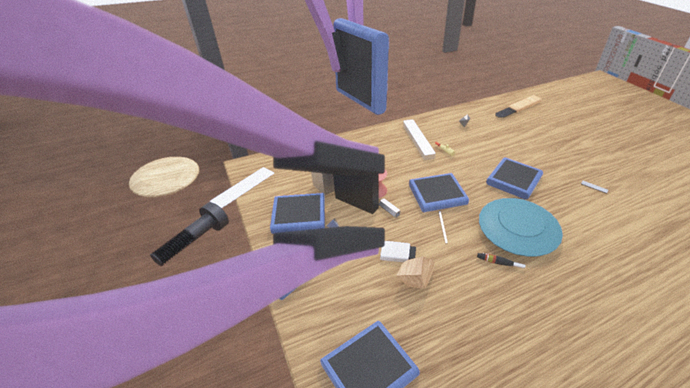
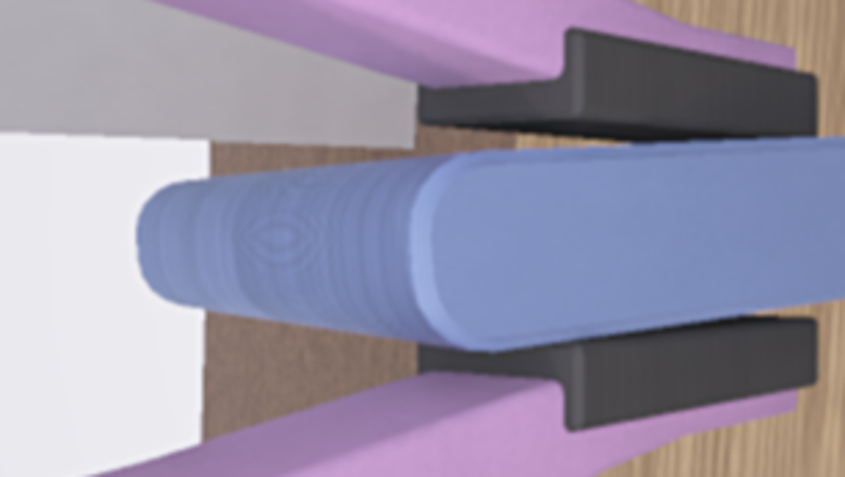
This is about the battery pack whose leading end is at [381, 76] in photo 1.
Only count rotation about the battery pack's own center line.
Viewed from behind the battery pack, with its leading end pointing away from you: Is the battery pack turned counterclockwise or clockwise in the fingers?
counterclockwise
